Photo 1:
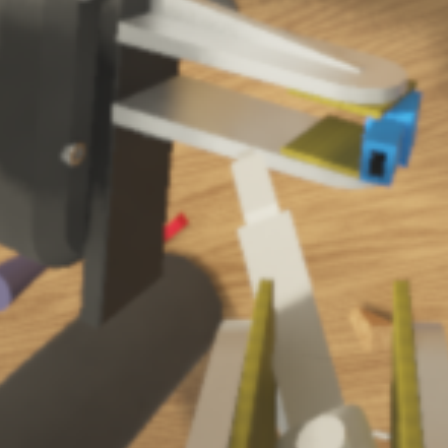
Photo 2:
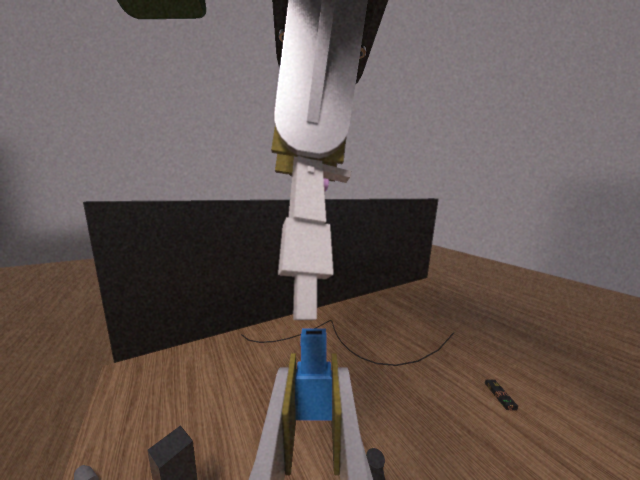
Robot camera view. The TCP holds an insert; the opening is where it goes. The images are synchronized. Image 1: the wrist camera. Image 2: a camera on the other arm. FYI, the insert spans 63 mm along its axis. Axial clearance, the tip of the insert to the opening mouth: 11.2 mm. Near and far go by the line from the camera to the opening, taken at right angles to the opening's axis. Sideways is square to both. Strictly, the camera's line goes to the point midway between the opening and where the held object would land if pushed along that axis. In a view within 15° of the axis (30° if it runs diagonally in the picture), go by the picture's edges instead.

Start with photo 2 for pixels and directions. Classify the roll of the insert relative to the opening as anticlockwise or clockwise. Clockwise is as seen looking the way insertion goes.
Anticlockwise

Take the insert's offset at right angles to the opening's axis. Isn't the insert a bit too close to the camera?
Yes

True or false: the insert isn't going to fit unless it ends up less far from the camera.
False

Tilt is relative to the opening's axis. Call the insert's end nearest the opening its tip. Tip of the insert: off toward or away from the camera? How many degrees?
Toward, 27°

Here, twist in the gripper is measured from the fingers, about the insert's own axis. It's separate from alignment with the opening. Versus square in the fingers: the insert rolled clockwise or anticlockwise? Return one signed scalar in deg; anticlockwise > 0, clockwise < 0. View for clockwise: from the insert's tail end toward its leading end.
14
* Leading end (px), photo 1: [248, 162]
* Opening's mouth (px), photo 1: [377, 163]
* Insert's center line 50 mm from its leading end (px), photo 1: [318, 421]
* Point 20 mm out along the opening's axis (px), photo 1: [353, 226]
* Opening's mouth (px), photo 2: [313, 332]
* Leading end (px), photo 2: [304, 319]
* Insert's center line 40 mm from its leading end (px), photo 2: [307, 169]
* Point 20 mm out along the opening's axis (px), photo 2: [313, 264]
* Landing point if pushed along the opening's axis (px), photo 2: [305, 370]
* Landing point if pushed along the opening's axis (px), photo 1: [270, 133]
